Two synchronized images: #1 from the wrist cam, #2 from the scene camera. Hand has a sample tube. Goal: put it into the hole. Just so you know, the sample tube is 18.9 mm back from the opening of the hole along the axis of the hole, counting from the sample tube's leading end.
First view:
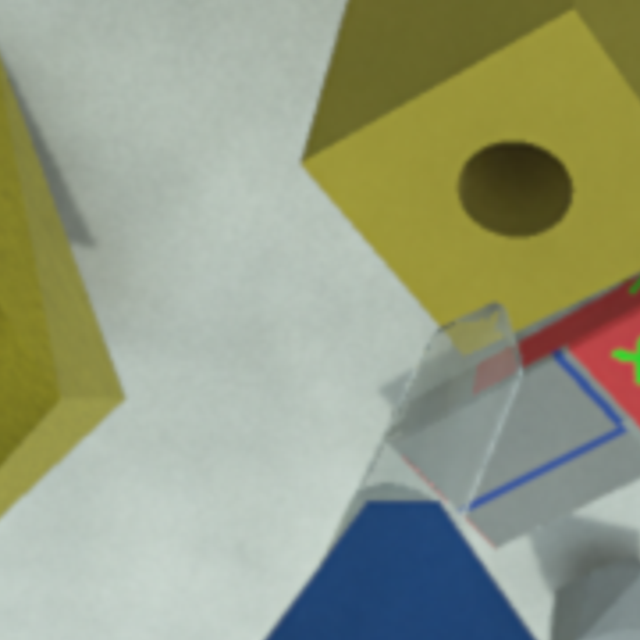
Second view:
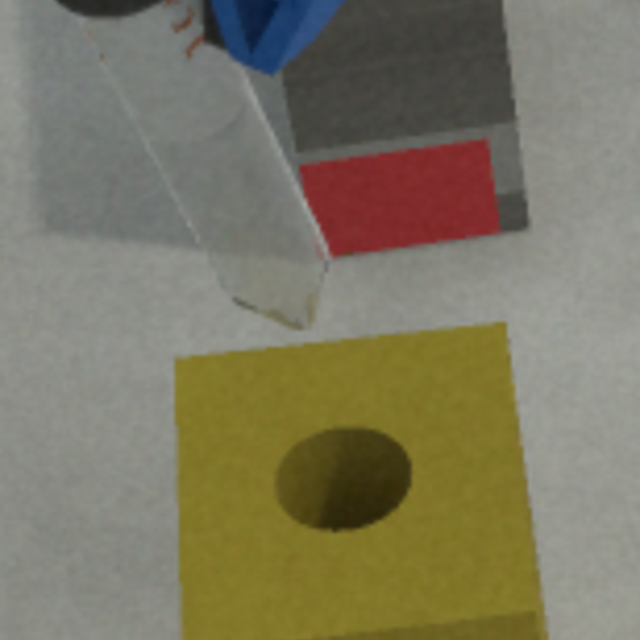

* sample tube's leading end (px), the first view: [496, 312]
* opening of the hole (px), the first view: [515, 190]
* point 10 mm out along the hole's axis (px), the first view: [506, 256]
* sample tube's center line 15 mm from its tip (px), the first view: [447, 421]
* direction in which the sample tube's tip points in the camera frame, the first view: [0.27, -0.59, 0.76]
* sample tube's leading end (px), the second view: [301, 320]
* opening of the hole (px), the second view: [343, 478]
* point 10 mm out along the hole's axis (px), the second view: [327, 398]
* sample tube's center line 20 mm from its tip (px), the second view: [222, 162]
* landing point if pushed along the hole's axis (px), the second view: [333, 475]
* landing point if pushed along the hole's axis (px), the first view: [514, 182]

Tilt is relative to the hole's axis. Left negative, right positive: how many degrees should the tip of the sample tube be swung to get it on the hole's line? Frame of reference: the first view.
-10°

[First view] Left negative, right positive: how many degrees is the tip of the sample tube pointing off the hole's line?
10°

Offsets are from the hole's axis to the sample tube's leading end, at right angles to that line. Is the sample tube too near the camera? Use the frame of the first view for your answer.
Yes

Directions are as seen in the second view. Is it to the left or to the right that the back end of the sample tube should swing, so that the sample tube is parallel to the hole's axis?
right
